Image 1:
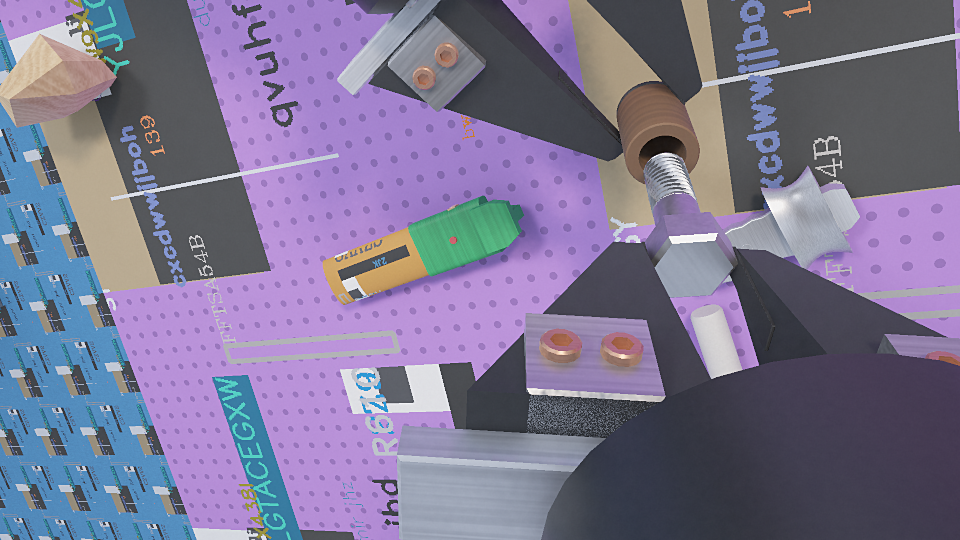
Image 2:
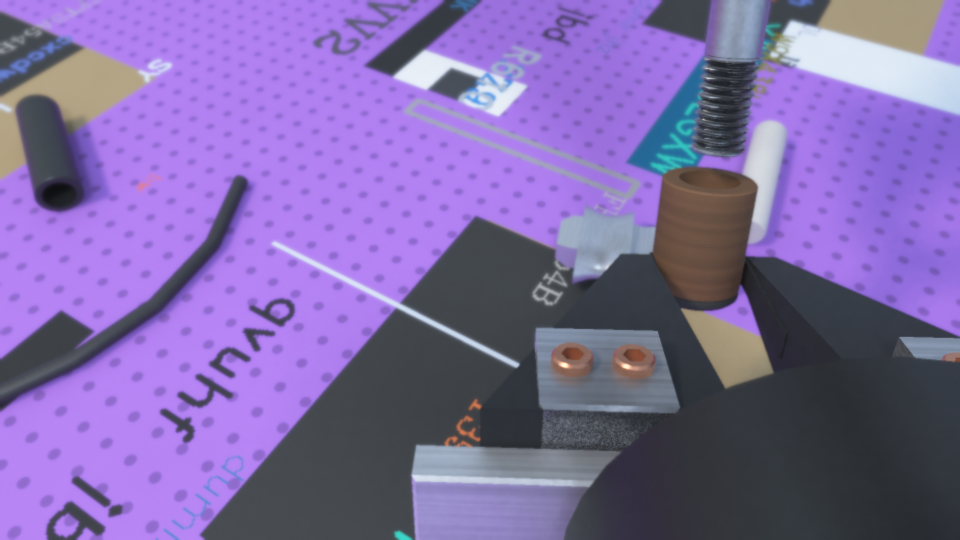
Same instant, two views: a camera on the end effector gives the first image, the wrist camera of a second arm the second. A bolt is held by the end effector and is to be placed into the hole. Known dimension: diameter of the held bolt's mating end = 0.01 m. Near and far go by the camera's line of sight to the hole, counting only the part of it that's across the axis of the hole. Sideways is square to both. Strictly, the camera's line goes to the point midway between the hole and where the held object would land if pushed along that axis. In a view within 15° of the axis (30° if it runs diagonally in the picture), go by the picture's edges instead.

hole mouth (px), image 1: (662, 156)
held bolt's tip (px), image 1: (664, 169)
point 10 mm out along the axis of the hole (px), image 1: (668, 178)
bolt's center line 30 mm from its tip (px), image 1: (685, 247)
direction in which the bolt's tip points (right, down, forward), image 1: [0.05, -0.62, 0.78]
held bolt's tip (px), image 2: (717, 150)
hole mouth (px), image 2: (709, 179)
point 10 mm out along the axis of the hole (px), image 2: (717, 127)
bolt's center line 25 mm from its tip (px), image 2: (739, 9)
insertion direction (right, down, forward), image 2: [-0.02, 0.91, 0.41]
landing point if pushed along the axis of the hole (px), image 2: (712, 179)
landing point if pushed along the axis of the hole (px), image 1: (660, 157)
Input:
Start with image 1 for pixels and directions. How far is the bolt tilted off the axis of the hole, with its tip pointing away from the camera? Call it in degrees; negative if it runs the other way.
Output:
0
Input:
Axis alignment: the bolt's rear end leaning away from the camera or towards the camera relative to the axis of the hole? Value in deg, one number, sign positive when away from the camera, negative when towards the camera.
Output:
0
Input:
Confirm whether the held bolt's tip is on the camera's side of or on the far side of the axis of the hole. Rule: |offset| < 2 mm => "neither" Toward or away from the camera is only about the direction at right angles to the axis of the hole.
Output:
neither
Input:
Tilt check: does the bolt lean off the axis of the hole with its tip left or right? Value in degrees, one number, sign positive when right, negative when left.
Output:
0
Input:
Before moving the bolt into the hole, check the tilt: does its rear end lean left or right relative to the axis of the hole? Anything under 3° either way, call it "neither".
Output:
neither
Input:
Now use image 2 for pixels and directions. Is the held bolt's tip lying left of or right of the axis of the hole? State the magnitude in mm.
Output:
right, 0.5 mm
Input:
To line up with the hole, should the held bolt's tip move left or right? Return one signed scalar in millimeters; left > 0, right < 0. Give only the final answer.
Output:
0.5
